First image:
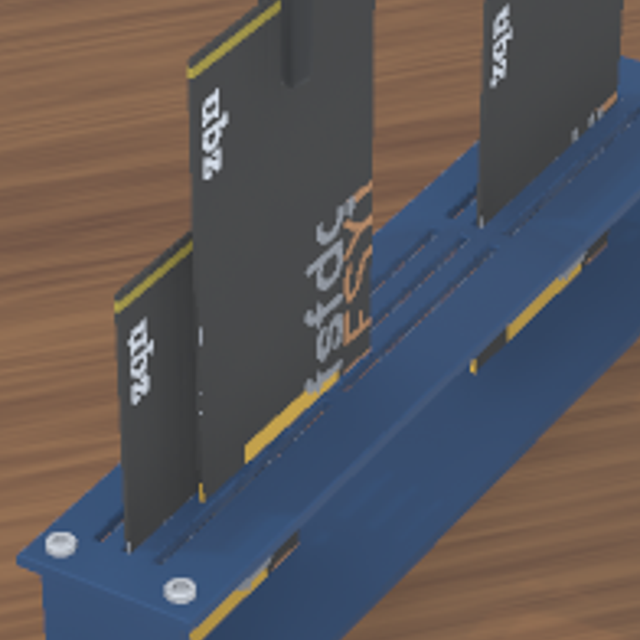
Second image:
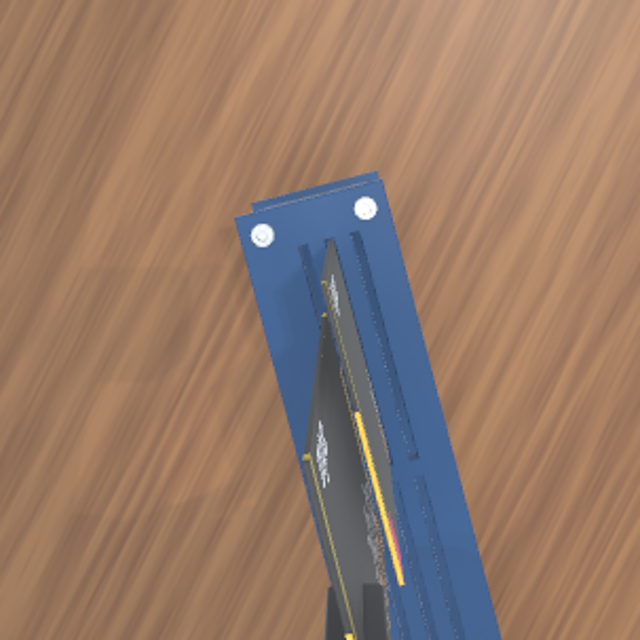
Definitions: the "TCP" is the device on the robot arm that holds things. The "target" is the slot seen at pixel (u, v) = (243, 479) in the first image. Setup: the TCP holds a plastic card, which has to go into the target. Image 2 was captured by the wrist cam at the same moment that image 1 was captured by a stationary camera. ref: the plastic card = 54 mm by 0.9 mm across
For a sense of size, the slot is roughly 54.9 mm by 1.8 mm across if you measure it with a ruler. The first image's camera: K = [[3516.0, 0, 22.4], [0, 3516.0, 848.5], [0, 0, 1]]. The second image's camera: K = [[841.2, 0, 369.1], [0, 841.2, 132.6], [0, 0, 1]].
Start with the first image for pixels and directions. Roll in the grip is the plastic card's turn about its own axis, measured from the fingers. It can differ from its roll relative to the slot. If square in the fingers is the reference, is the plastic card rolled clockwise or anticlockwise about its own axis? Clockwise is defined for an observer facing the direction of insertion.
anticlockwise

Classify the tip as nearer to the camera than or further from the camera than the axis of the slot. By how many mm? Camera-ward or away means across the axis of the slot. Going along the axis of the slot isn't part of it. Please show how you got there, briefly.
The first image: tip at (286, 424), slot at (243, 479)
The second image: tip at (353, 425), slot at (333, 360)
Let g be the gap along the axis, d the offset away from the first image's camera, and s the offset to the right in the first image
s ≈ 7.7 mm
In the first image it looks 9.5 mm out along the axis: 0.8 g + 0.59 d = 9.5
In the second image it looks 5.5 mm across the axis (right is positive): 0.78 d - 0.62 s = 5.5
Solving: g = 2.2 mm, d = 13.2 mm
Final answer: further, 13.2 mm
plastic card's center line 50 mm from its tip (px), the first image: (285, 179)
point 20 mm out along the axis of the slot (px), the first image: (242, 384)
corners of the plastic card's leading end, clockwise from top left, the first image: (203, 497), (362, 353), (366, 354), (208, 499)
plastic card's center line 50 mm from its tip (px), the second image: (354, 530)
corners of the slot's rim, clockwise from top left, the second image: (300, 250), (307, 248), (365, 469), (358, 471)
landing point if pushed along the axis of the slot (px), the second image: (352, 421)
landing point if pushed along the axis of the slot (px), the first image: (286, 434)

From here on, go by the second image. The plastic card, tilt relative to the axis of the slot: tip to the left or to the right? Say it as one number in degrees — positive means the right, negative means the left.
0
